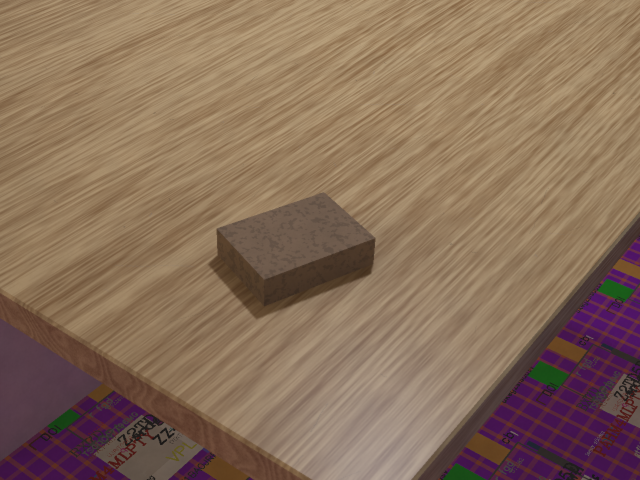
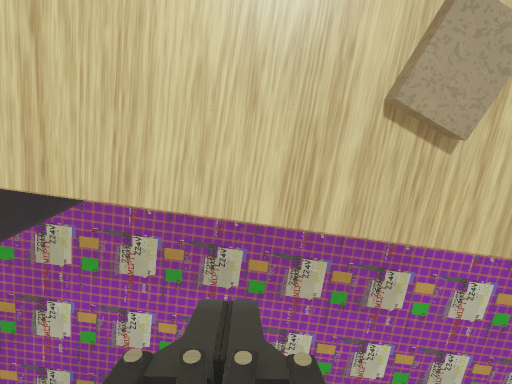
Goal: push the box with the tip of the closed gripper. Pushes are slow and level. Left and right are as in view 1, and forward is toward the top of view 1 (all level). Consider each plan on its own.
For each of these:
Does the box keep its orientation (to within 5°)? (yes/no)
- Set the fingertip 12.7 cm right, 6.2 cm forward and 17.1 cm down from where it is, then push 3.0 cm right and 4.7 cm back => no
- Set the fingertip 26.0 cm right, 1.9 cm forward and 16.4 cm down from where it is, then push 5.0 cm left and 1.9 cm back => no
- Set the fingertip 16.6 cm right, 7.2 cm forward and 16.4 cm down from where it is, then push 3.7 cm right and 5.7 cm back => no
